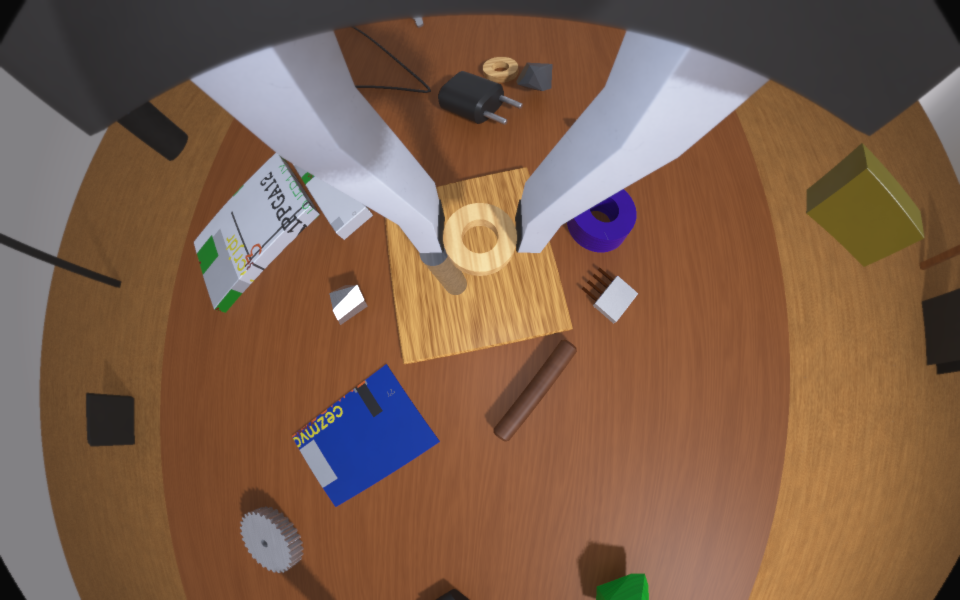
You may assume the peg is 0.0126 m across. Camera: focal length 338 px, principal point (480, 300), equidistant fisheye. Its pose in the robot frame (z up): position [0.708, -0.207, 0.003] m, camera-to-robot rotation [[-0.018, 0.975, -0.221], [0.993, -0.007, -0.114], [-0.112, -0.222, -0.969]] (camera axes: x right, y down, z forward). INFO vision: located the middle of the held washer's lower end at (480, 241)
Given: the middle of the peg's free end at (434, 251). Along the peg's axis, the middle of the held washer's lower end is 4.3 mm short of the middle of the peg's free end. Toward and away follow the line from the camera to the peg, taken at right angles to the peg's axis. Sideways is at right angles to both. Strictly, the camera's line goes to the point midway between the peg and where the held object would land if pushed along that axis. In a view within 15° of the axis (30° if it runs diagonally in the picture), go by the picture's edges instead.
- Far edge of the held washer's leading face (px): (465, 213)
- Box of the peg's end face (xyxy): [419, 238, 448, 265]
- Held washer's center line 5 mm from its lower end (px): (480, 237)
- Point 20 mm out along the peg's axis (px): (421, 232)
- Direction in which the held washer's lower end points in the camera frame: [0.00, 0.18, 0.98]
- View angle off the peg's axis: 25°
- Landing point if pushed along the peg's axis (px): (481, 245)
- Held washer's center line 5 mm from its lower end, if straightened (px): (478, 236)
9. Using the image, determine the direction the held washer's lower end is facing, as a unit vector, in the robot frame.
[-0.04, -0.11, -0.99]
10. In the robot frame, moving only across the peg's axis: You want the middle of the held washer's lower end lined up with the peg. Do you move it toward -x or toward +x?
+x
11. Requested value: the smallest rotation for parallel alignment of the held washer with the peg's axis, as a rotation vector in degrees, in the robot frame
[7, -3, 0]
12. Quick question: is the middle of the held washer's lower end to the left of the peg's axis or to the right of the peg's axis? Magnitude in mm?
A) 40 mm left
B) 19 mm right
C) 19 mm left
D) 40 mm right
B
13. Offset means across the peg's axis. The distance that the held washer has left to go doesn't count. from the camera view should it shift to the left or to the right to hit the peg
to the left
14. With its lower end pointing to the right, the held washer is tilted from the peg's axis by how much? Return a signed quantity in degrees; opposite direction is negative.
-5
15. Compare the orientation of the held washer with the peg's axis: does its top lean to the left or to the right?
Right
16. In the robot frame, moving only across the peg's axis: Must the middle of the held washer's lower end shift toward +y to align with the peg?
No
